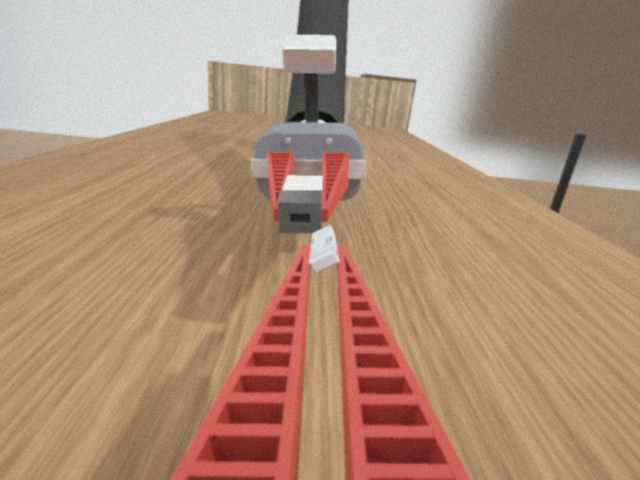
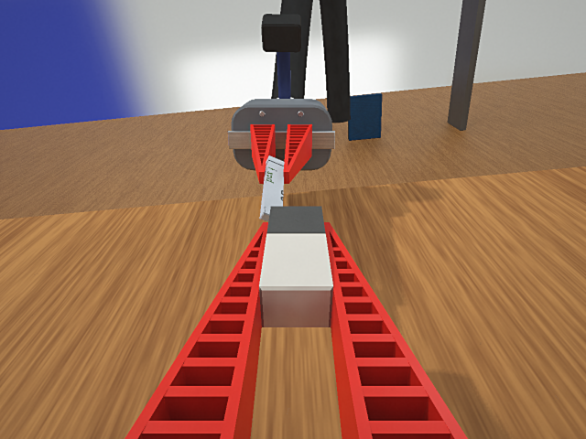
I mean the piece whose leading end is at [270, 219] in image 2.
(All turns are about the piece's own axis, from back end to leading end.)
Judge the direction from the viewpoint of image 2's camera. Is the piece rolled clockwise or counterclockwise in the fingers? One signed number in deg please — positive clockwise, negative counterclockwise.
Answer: 26
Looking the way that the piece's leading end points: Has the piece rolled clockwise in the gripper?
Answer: no
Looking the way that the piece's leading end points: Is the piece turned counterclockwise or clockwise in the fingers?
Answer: counterclockwise
